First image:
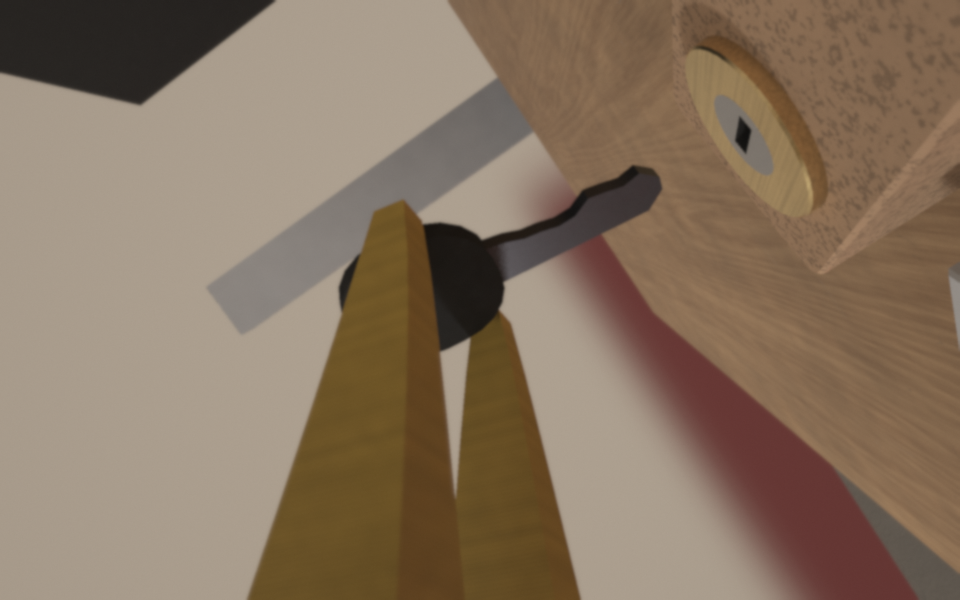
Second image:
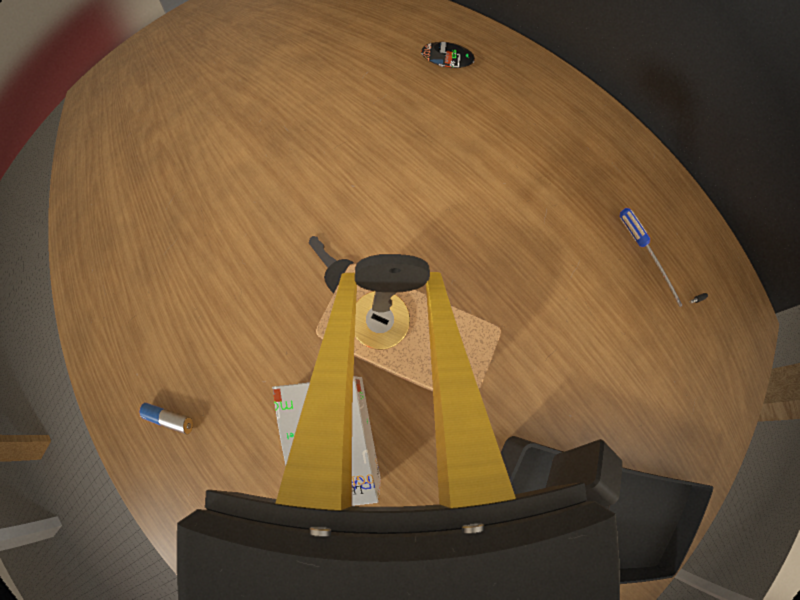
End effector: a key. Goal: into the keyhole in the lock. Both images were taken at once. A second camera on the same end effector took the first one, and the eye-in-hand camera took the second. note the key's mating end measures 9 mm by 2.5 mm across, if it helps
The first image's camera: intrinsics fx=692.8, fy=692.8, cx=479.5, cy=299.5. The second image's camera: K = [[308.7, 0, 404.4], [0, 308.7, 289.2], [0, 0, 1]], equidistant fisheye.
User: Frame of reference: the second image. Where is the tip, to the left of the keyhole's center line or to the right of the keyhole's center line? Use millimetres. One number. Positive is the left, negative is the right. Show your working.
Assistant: Tip at (380, 309), keyhole at (379, 319)
Gap along the axis ≈ 14.4 mm
Pushed straight in, it lands at (381, 316)
Its miss has a component of 1.8 px to the right
Scale that way ≈ 1.89 px/mm
Offset = 1.8 / 1.89 = 1.0 mm
Final answer: -1.0
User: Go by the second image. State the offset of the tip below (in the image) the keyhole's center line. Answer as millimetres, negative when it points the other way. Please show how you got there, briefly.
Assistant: Tip at (380, 309), keyhole at (379, 319)
Gap along the axis ≈ 14.4 mm
Pushed straight in, it lands at (381, 316)
Its miss has a component of 3.1 px toward the top of the picture
Scale that way ≈ 1.86 px/mm
Offset = 3.1 / 1.86 = 1.7 mm
Final answer: -1.7
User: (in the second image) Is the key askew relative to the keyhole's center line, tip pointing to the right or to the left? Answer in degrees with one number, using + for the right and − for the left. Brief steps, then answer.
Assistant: Tip at (380, 309)
50 mm back along its center line: (394, 266)
If it were straight, that would be at (375, 275)
The difference has a component of 18.5 px to the right
At about 3.03 px/mm, that's 18.5 / 3.03 = 6.1 mm
Its back end leans asin(6.1 / 50) = 7° that way, so its tip points to the left
Final answer: -7
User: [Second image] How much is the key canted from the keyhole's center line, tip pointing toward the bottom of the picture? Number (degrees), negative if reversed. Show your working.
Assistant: Tip at (380, 309)
50 mm back along its center line: (394, 266)
If it were straight, that would be at (375, 275)
The difference has a component of 9.8 px toward the top of the picture
At about 2.84 px/mm, that's 9.8 / 2.84 = 3.5 mm
Its back end leans asin(3.5 / 50) = 4° that way, so its tip points toward the bottom of the picture
Final answer: 4
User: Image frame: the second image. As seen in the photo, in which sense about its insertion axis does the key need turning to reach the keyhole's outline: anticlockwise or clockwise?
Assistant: clockwise
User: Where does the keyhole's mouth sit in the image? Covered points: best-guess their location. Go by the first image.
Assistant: (743, 135)
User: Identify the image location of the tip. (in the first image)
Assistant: (657, 178)
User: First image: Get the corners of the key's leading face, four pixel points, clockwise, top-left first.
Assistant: (652, 168), (659, 177), (662, 188), (655, 180)
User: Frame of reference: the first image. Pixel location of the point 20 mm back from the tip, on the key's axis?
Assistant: (545, 234)
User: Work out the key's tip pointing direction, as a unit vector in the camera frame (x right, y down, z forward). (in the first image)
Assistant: [0.89, -0.44, -0.08]
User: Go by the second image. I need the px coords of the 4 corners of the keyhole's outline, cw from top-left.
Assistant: (373, 312), (389, 320), (387, 325), (370, 318)
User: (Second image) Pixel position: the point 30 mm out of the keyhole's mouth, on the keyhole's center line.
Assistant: (377, 305)
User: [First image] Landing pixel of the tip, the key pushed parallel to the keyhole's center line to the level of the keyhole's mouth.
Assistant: (735, 126)
